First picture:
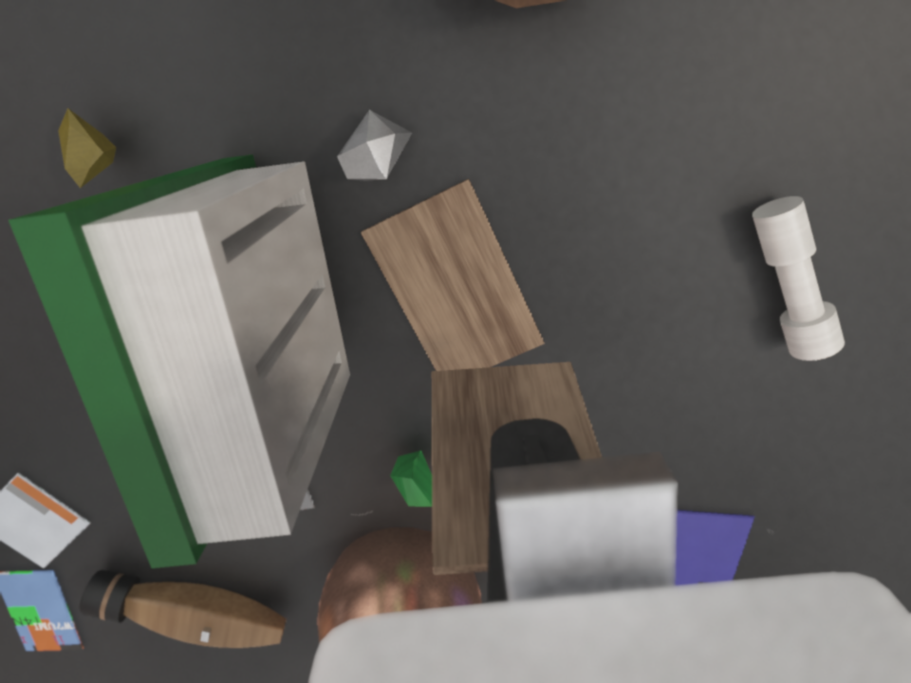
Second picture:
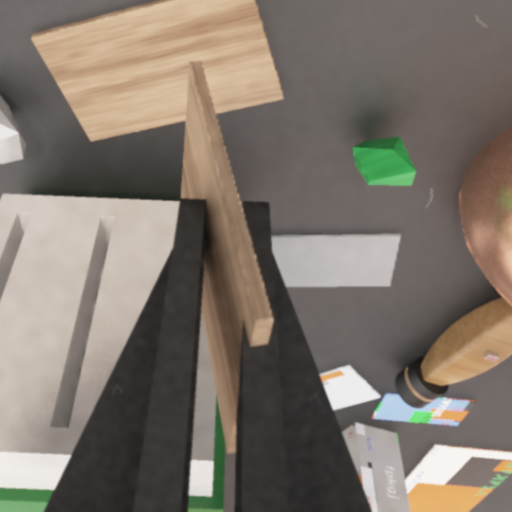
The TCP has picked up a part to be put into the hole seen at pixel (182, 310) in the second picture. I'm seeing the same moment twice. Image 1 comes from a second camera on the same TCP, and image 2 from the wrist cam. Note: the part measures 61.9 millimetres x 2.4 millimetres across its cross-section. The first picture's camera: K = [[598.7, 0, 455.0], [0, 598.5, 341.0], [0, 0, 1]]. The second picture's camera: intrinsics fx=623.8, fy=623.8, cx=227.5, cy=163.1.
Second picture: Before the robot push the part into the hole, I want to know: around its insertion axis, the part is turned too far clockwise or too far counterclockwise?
Too far counterclockwise
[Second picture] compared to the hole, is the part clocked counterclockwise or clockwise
counterclockwise
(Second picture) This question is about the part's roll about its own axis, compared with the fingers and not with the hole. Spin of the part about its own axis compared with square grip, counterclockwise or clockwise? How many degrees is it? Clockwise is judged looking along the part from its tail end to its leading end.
Counterclockwise, 12°
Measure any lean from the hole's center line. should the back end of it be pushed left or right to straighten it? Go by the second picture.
left
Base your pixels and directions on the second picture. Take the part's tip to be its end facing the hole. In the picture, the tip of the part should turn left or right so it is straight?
right
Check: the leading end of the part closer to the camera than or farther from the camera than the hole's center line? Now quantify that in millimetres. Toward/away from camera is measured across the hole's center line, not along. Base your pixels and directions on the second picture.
Closer, 18.5 mm
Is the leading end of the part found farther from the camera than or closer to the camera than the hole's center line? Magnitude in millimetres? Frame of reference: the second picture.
Closer, 18.5 mm
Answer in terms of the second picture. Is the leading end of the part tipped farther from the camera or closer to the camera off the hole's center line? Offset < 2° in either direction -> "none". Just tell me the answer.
none
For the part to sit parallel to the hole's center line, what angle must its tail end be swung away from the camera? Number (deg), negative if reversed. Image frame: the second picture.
-1
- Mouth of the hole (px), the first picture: (318, 406)
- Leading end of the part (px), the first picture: (432, 455)
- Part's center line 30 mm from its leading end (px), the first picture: (559, 446)
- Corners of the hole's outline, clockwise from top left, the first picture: (339, 350), (341, 362), (289, 487), (284, 471)
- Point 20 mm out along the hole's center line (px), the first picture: (394, 398)
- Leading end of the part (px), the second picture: (205, 303)
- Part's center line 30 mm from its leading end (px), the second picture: (218, 199)
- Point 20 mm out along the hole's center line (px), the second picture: (181, 261)
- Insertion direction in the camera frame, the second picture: [-0.03, 0.74, 0.68]
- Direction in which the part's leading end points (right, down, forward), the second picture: [-0.09, 0.75, 0.66]
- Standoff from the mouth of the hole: 29.7 mm
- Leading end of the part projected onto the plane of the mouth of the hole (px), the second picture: (204, 376)
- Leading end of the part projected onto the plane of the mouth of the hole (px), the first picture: (308, 468)
